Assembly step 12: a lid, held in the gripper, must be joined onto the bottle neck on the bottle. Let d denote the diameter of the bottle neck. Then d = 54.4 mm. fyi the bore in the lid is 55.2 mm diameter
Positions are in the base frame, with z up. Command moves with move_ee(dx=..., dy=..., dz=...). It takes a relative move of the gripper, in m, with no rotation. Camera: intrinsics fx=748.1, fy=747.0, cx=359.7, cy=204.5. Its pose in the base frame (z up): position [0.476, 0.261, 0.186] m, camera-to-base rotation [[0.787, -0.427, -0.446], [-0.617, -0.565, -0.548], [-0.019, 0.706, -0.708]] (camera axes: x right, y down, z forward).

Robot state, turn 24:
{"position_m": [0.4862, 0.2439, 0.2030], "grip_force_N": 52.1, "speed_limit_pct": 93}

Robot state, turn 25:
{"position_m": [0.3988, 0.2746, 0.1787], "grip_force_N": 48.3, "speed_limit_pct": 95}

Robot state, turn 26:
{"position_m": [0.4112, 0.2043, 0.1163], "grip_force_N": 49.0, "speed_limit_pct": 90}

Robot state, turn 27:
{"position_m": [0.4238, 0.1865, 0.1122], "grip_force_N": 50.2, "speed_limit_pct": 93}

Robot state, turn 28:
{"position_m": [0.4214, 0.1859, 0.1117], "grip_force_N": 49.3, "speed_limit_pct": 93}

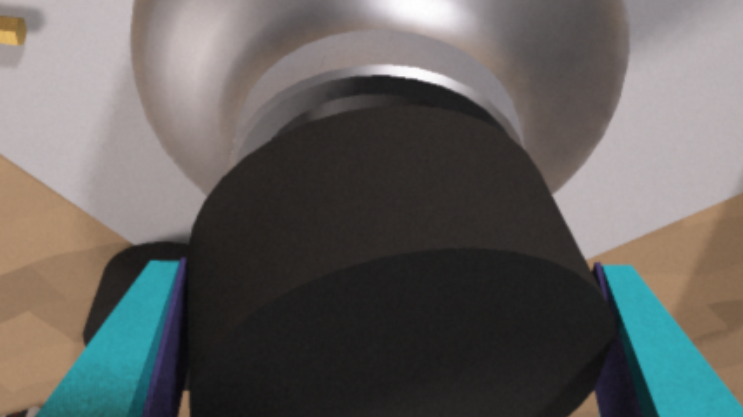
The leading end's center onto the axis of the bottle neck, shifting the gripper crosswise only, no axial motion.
move_ee(dx=-0.0006, dy=-0.0021, dz=0.0000)

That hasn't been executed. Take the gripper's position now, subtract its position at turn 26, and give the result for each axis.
[0.0102, -0.0184, -0.0046]

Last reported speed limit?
93%

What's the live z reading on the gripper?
0.1117
